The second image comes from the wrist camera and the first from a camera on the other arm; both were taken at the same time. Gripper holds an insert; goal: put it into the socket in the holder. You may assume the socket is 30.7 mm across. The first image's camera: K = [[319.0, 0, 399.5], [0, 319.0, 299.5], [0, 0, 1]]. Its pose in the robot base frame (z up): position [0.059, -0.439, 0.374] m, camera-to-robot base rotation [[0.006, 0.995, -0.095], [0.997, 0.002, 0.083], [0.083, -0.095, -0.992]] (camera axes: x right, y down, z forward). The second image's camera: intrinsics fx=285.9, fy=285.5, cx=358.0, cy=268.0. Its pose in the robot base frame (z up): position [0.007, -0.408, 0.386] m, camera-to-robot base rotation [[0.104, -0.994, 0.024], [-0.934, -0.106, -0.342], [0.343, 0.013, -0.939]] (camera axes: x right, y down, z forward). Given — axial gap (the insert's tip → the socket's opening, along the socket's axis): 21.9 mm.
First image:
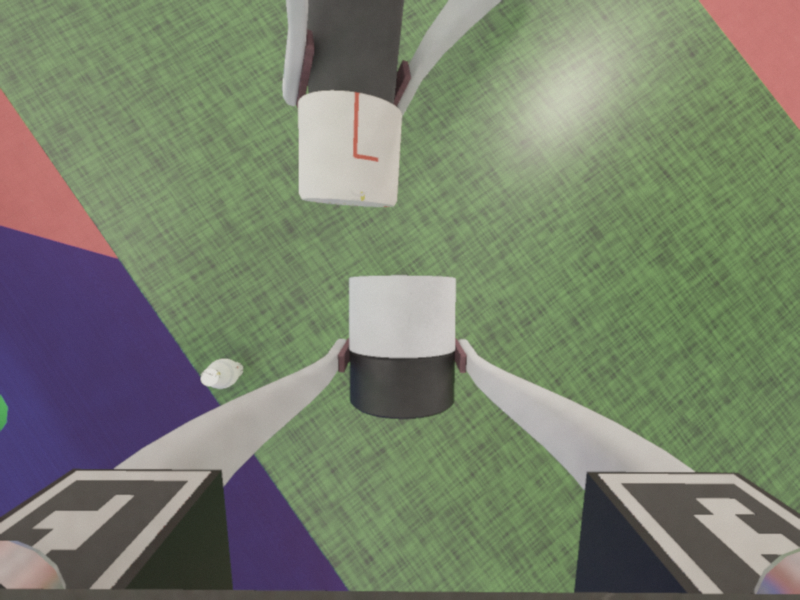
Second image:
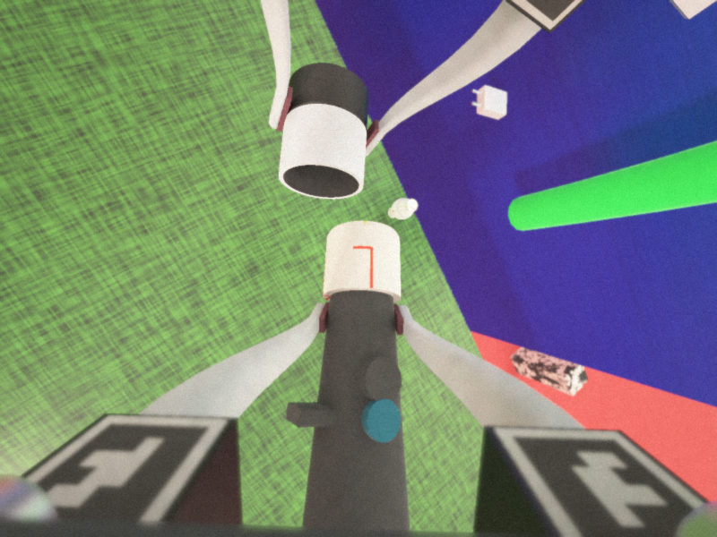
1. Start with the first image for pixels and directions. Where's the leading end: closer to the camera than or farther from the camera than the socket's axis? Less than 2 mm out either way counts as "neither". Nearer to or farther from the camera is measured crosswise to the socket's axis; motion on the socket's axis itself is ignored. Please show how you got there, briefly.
The first image: leading end at (349, 202), socket at (402, 278)
The second image: leading end at (363, 237), socket at (321, 183)
Let g be the gap along the axis, d the offset away from the first image's camera, and s the offset to the right in the first image
s ≈ -16.6 mm
In the first image it looks 22.3 mm out along the axis: 1.0 g - 0.05 d = 22.3
In the second image it looks 18.4 mm out along the axis: 0.92 g + 0.39 d - 0.08 s = 18.4
Solving: g = 21.9 mm, d = -7.9 mm
Answer: Closer
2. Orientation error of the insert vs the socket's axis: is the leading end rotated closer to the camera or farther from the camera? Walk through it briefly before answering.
Leading end at (349, 202)
30 mm back along its center line: (352, 89)
If it were straight, that would be at (349, 100)
The difference has a component of 14.2 px closer to the camera
At about 2.21 px/mm, that's 14.2 / 2.21 = 6.4 mm
Its rear end leans asin(6.4 / 30) = 12° that way, so its leading end points farther from the camera
Answer: Farther
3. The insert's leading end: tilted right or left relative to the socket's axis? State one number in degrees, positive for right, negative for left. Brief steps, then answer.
Leading end at (349, 202)
30 mm back along its center line: (352, 89)
If it were straight, that would be at (349, 100)
The difference has a component of 4.8 px right
At about 3.55 px/mm, that's 4.8 / 3.55 = 1.4 mm
Its rear end leans asin(1.4 / 30) = 3° that way, so its leading end points left
Answer: -3
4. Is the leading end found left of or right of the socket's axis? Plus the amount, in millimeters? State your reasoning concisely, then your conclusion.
Leading end at (349, 202), socket at (402, 278)
Gap along the axis ≈ 21.9 mm
Pushed straight in, it lands at (349, 277)
Its miss has a component of 53.3 px left
Scale that way ≈ 3.22 px/mm
Offset = 53.3 / 3.22 = 16.6 mm
Answer: Left, 16.6 mm
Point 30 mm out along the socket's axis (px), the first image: (402, 186)
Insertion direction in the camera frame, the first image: [0.00, 1.00, 0.02]
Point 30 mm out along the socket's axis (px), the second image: (315, 255)
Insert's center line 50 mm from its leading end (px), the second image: (359, 373)
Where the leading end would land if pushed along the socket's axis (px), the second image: (366, 184)
